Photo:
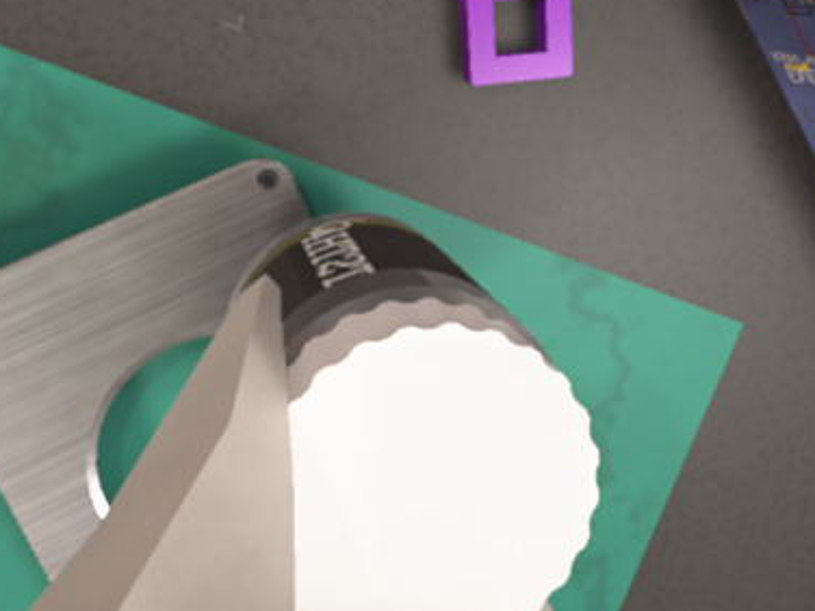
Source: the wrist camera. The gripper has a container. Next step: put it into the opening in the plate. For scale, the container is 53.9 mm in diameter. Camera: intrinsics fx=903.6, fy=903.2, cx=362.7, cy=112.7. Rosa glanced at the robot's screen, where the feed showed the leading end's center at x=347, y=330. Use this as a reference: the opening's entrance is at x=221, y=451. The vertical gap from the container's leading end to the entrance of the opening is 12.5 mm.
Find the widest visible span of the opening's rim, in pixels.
249 px
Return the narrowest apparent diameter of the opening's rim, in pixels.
220 px
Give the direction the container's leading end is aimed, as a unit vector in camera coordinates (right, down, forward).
[-0.19, -0.10, 0.98]
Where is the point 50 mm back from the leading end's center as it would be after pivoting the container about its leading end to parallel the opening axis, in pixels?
x=408, y=441
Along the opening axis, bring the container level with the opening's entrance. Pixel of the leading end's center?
x=336, y=310
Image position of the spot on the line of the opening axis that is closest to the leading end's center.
x=225, y=479
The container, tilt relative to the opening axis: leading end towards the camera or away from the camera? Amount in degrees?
away, 2°
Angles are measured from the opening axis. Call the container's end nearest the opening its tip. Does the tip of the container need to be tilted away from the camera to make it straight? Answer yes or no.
no
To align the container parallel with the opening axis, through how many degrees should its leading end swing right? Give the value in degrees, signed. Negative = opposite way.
-1
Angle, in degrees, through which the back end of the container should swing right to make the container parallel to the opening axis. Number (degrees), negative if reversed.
1
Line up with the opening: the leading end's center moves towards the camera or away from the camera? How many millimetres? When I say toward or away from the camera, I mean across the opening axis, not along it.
away, 23.4 mm
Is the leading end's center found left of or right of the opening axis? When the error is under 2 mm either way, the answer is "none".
right
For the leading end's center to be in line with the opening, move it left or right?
left
